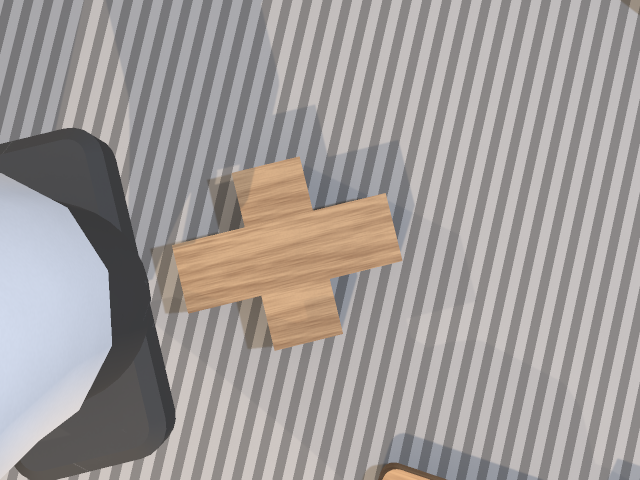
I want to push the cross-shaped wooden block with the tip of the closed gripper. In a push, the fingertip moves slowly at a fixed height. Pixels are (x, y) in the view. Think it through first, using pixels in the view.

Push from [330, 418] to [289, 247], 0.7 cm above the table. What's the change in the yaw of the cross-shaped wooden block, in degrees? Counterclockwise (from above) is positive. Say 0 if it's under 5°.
Center of mass: [288, 253]
Looking along the push, its line passes 0.1 cm right of the center of mass.
That leaves almost no lever to turn it.
Answer: 0
